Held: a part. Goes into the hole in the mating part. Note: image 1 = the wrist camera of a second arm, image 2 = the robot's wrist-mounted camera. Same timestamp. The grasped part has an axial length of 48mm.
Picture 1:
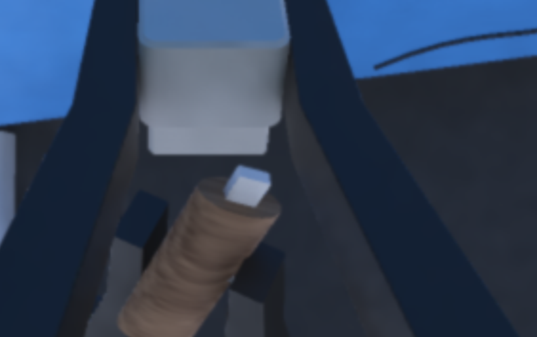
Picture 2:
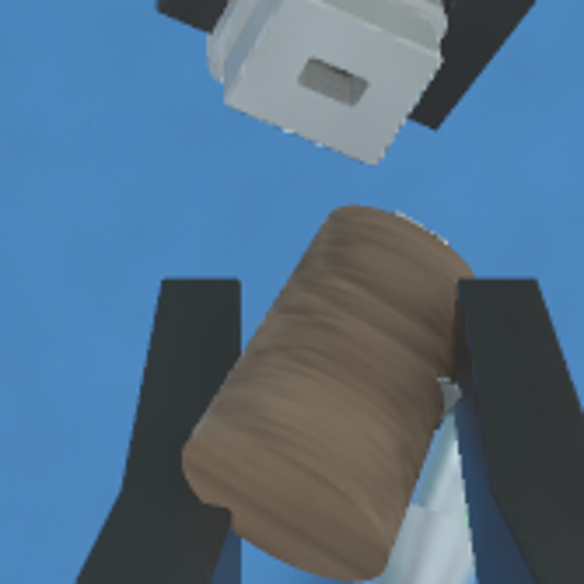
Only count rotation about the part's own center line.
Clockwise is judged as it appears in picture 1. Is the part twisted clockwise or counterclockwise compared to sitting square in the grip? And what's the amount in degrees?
28° counterclockwise
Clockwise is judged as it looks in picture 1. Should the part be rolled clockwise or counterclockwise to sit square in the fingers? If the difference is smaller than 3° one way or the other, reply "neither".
clockwise
